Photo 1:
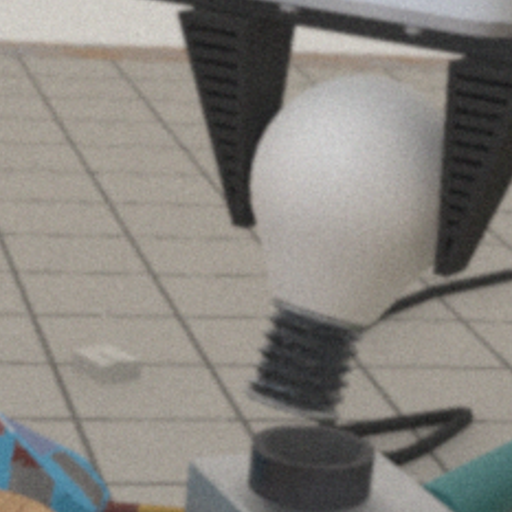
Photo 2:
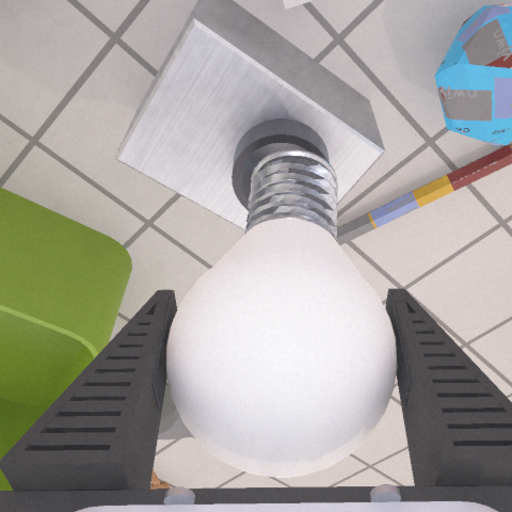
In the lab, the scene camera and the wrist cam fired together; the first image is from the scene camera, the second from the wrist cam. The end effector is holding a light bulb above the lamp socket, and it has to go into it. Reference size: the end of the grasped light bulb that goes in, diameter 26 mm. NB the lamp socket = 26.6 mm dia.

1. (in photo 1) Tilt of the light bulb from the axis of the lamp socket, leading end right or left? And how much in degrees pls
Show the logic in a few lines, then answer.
Leading end at (290, 407)
50 mm back along its center line: (349, 217)
If it were straight, that would be at (309, 215)
The difference has a component of 39.9 px right
At about 4.06 px/mm, that's 39.9 / 4.06 = 9.8 mm
Its tail end leans asin(9.8 / 50) = 11° that way, so its leading end points left
So: left, 11°
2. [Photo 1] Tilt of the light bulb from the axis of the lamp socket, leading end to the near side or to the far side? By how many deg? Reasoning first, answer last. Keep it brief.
If it were straight, the light bulb would be seen about 71° from end-on
It's seen about 83° from end-on
Its tail end leans 83 - 71 = 12° to the far side, so its leading end points to the near side
So: near side, 12°
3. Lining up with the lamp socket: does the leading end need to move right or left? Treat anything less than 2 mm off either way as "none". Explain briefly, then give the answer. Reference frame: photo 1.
Leading end at (290, 407), lamp socket at (313, 446)
Gap along the axis ≈ 11.3 mm
Pushed straight in, it lands at (286, 449)
Its miss has a component of 26.9 px left
Scale that way ≈ 3.91 px/mm
Offset = 26.9 / 3.91 = 6.9 mm
So: right
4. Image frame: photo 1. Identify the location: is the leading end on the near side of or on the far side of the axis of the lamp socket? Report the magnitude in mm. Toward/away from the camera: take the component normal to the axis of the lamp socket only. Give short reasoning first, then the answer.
Photo 1: leading end at (290, 407), lamp socket at (313, 446)
Photo 2: leading end at (295, 179), lamp socket at (281, 180)
Let g be the gap along the axis, d the offset away from photo 1's camera, and s the offset to the right in photo 1
s ≈ -6.9 mm
In photo 1 it looks 9.1 mm out along the axis: 0.94 g + 0.35 d = 9.1
In photo 2 it looks -0.3 mm out along the axis: 0.5 g + 0.76 d + 0.41 s = -0.3
Solving: g = 11.2 mm, d = -4.0 mm
So: near side, 4.0 mm
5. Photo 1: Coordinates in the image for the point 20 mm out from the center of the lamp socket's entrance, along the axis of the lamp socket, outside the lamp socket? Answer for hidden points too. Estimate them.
(321, 372)
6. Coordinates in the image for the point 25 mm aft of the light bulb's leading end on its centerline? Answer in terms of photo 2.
(290, 246)
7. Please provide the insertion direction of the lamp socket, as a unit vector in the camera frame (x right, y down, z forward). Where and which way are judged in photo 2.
[-0.02, -0.64, 0.77]
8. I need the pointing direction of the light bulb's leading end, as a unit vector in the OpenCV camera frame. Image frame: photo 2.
[0.06, -0.83, 0.56]
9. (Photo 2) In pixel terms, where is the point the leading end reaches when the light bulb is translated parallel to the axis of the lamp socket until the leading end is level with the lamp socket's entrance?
(294, 161)
